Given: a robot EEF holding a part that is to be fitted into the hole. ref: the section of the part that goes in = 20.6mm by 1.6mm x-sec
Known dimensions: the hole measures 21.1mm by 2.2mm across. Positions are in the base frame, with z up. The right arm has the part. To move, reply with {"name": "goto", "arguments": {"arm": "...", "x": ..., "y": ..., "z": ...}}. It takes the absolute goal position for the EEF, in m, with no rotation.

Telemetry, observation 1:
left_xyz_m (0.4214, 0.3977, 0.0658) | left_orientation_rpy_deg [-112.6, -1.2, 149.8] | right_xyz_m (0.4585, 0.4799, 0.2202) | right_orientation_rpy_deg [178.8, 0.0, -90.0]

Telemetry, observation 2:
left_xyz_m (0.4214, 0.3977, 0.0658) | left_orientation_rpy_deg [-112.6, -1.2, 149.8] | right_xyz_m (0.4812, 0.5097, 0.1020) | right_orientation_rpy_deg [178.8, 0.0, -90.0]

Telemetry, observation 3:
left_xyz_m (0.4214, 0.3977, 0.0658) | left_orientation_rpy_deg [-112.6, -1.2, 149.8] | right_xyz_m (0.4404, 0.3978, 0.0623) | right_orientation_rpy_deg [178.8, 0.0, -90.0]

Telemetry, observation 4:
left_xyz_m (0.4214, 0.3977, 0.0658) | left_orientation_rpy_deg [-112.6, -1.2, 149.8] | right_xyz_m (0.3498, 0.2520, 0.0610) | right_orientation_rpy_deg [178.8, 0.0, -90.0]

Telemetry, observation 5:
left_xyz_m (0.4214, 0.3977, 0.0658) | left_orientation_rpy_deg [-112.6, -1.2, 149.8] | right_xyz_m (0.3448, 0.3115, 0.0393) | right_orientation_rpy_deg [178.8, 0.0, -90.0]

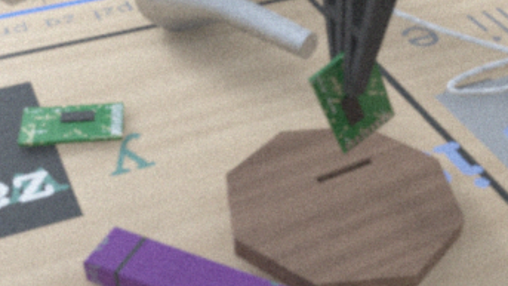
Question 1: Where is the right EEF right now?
(0.3448, 0.3115, 0.0393)

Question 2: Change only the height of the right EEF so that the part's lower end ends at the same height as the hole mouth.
{"name": "goto", "arguments": {"arm": "right", "x": 0.3448, "y": 0.3115, "z": 0.0283}}
